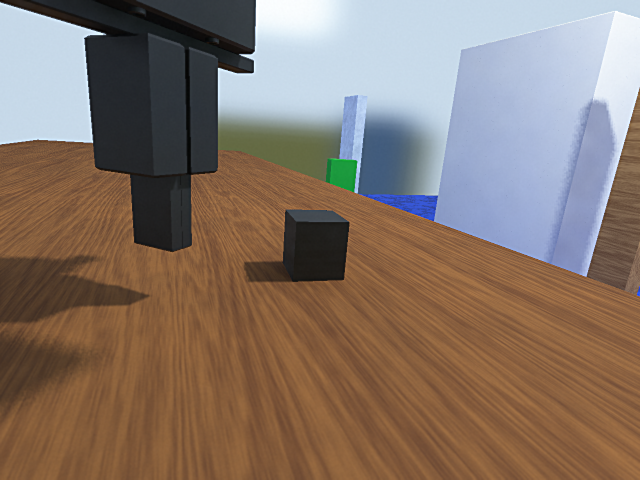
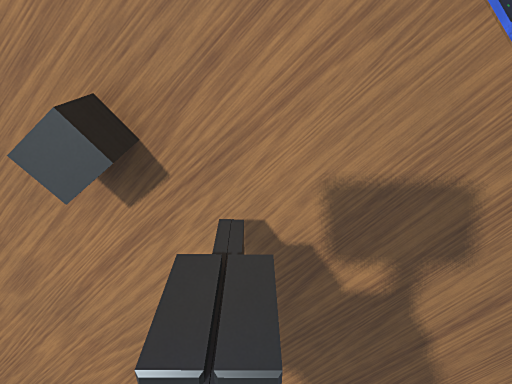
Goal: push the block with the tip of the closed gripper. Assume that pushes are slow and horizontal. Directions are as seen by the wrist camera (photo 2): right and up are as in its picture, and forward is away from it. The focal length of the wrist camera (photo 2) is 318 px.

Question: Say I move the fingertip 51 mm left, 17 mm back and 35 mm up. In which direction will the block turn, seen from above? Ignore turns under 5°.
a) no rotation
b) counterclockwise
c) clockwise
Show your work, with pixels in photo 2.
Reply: The push goes from (232, 237) to (98, 155).
In photo 2, it goes mostly left.
The center of mass is at (80, 146). Projected to the push's height, it's at (72, 152).
The push's line passes above the center of mass.
Pushing left, above the center of mass, turns it counterclockwise.
Answer: b

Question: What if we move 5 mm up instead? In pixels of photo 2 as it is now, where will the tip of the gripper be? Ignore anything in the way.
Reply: (232, 227)

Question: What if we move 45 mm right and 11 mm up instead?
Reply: (333, 212)
